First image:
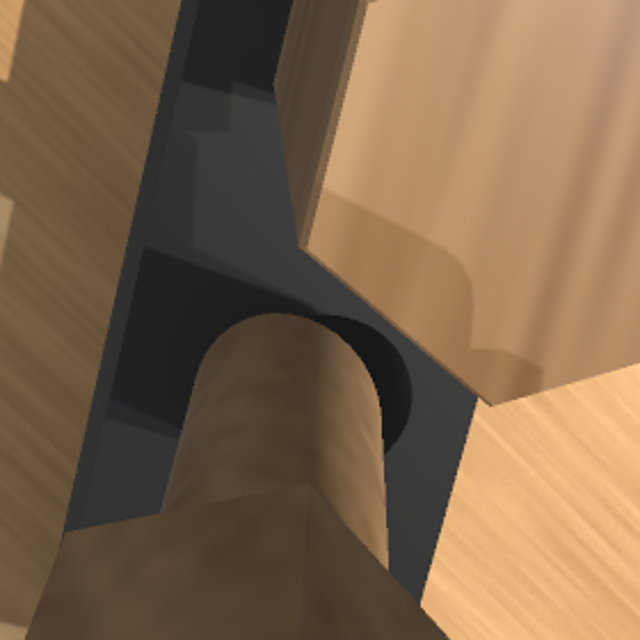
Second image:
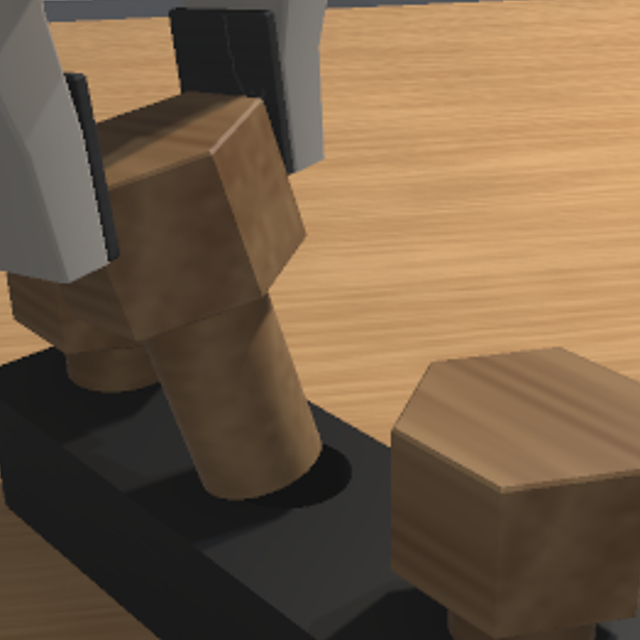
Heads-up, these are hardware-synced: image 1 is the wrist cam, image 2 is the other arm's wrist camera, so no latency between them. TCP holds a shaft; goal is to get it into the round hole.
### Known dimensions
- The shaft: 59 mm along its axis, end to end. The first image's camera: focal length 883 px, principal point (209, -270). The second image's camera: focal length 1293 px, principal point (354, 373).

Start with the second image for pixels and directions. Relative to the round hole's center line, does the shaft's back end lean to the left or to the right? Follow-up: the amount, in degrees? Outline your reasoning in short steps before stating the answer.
Tip at (261, 460)
50 mm back along its center line: (158, 194)
If it were straight, that would be at (243, 180)
The difference has a component of 85.5 px to the left
At about 6.69 px/mm, that's 85.5 / 6.69 = 12.8 mm
Its back end leans asin(12.8 / 50) = 15° that way, so its tip points to the right
Answer: left, 15°
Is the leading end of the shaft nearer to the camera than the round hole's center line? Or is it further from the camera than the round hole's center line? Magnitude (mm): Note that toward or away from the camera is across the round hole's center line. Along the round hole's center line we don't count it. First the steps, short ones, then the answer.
The second image: tip at (261, 460), round hole at (290, 472)
The first image: tip at (285, 412), round hole at (321, 397)
Let g be the gap along the axis, d the offset away from the second image's camera, and s the offset to the right in the second image
s ≈ -4.8 mm
In the second image it looks 2.4 mm out along the axis: 0.83 g + 0.55 d + 0.01 s = 2.4
In the first image it looks -4.2 mm across the axis (right is positive): 0.85 d + 0.53 s = -4.2
Solving: g = 4.2 mm, d = -1.9 mm
Answer: nearer, 1.9 mm
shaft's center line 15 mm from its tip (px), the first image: (274, 519)
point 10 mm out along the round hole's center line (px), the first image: (334, 479)
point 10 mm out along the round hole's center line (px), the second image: (287, 423)
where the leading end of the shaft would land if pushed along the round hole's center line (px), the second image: (262, 481)
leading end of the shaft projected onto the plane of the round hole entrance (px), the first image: (282, 380)
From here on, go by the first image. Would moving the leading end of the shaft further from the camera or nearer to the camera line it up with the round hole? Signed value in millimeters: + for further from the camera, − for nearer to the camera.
2.9
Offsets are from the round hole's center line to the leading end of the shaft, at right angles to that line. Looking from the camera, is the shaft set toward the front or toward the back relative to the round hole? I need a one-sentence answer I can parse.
It is set toward the front.
